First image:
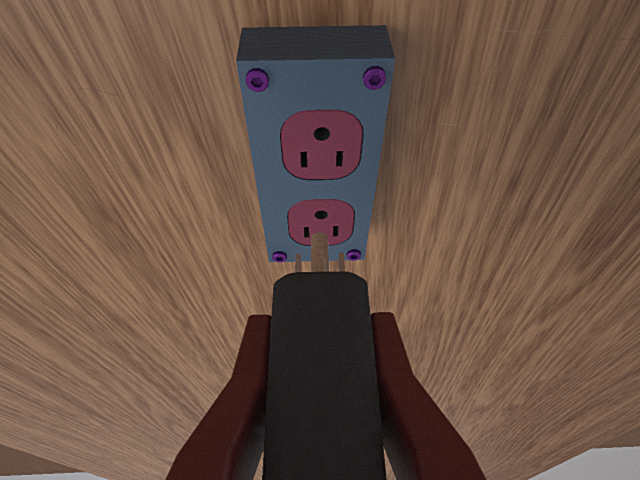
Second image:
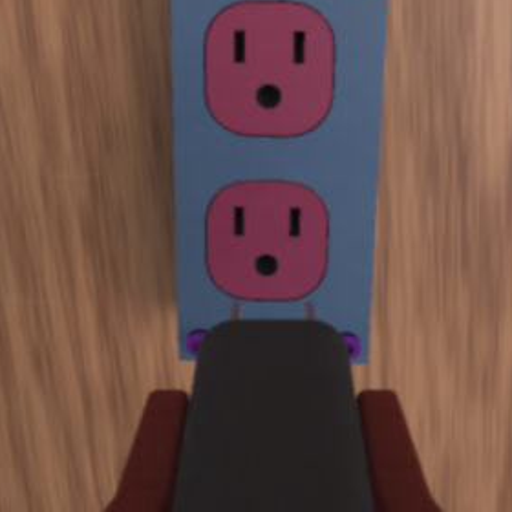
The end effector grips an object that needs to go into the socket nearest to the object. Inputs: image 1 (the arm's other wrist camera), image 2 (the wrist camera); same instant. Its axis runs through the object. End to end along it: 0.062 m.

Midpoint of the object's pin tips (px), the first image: (319, 248)
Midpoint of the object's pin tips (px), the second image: (273, 342)
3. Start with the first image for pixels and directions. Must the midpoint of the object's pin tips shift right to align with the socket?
Yes
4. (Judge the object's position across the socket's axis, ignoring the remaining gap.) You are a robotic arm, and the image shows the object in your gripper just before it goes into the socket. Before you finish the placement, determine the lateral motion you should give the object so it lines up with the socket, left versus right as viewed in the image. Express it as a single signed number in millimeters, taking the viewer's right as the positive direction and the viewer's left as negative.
+2.2 mm
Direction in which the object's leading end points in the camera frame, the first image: [-0.01, -0.81, 0.59]
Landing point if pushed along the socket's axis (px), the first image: (315, 153)
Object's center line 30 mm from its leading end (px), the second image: (273, 465)
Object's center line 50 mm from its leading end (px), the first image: (323, 435)
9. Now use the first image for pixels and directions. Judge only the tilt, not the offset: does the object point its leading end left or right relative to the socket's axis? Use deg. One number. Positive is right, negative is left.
+1
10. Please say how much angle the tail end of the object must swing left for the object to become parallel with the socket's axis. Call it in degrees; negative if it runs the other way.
-1
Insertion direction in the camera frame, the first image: [-0.03, -0.79, 0.61]
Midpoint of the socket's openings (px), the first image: (321, 147)
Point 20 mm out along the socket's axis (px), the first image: (324, 188)
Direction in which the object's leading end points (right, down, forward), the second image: [0.00, -0.24, 0.97]
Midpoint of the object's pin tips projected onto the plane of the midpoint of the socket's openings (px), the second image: (275, 233)
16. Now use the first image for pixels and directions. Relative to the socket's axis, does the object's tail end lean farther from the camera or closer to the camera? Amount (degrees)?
Farther, 1°
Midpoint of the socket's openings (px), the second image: (266, 242)
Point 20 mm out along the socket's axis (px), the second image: (264, 288)
